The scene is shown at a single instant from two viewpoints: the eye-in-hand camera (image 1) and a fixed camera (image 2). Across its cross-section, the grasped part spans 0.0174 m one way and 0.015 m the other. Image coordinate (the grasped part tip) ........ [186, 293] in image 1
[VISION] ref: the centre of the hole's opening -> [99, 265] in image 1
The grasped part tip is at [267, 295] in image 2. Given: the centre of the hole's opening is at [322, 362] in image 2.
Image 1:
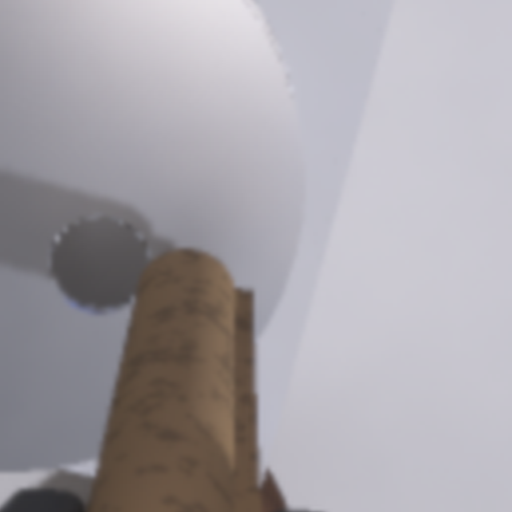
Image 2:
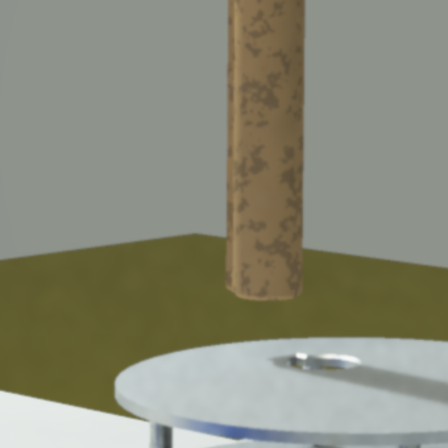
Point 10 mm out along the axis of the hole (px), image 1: [93, 284]
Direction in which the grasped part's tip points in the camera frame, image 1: [-0.01, -0.19, 0.98]
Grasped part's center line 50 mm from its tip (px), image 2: [269, 65]
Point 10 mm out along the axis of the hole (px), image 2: [322, 315]
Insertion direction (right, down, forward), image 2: [-0.01, 1.00, 0.09]
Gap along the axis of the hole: 13.0 mm
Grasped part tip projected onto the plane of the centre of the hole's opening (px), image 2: [266, 354]
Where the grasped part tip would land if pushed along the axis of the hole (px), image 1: [189, 268]

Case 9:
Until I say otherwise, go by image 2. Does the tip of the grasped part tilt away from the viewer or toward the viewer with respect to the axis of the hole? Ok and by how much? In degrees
0.0°

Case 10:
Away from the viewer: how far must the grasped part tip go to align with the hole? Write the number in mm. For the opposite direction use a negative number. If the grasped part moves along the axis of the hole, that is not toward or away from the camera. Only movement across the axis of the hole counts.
-8.0

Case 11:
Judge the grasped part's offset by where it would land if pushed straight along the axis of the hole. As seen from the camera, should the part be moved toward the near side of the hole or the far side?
near

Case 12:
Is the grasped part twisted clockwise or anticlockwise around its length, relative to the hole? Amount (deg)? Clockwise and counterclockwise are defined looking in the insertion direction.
Anticlockwise, 8.7°

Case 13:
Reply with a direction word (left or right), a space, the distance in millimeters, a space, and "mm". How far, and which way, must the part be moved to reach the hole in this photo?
right 12.0 mm

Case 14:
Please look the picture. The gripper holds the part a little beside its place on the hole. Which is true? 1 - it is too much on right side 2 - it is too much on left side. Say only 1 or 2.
2
